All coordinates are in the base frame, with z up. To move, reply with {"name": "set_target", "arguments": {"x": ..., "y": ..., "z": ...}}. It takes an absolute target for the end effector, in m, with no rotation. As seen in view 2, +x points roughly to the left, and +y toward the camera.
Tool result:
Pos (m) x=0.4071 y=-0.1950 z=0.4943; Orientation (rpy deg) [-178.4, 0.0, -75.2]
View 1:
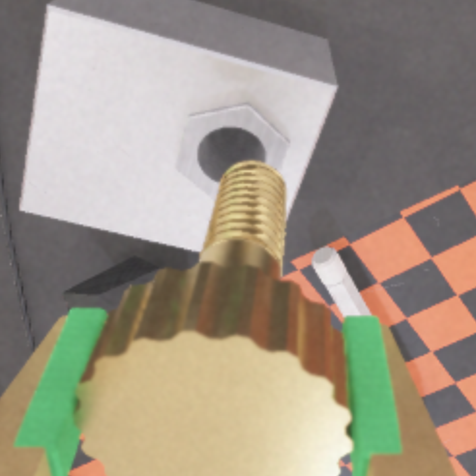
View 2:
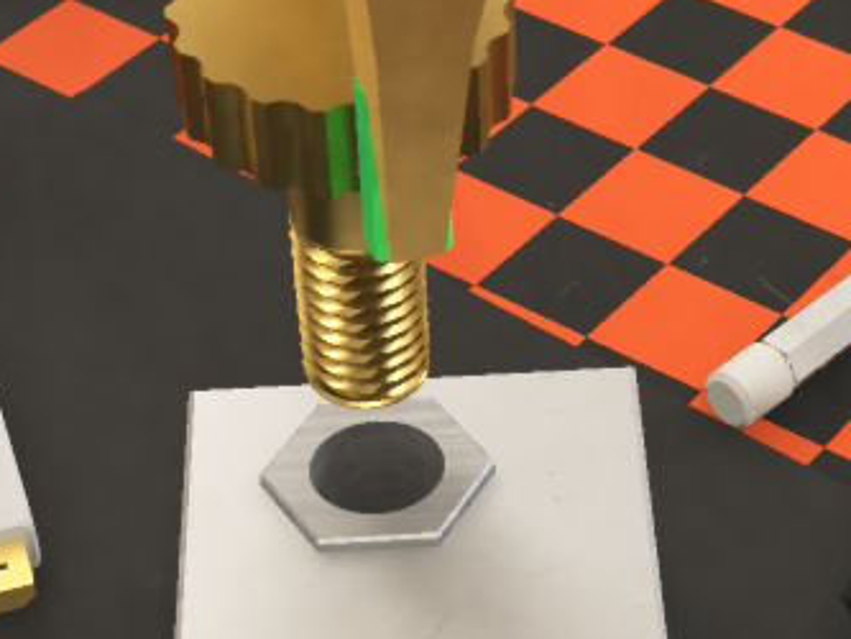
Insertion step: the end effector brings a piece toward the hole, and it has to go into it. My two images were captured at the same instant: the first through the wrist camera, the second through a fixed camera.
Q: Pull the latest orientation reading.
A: [-178.4, 0.0, -75.2]
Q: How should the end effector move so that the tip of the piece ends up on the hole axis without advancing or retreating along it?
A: {"name": "set_target", "arguments": {"x": 0.4067, "y": -0.1889, "z": 0.4943}}
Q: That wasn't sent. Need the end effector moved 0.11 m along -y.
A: {"name": "set_target", "arguments": {"x": 0.4071, "y": -0.3050, "z": 0.4943}}
